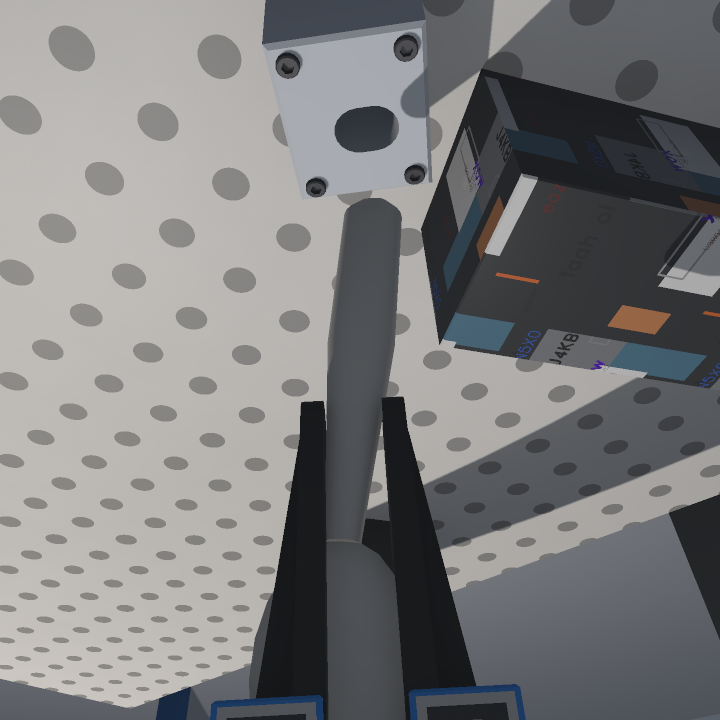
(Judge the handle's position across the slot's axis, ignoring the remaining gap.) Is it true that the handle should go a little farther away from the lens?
No

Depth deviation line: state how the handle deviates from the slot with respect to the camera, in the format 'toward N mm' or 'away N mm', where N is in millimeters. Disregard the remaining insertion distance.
away 4.6 mm

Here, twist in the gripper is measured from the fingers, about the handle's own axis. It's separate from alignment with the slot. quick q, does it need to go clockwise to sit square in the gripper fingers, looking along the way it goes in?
yes

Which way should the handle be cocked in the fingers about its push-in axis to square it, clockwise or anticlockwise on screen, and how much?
clockwise, 4.7°

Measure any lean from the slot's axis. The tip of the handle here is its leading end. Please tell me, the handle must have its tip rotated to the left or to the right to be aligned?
To the left.

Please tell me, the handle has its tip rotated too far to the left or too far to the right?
Too far to the right.
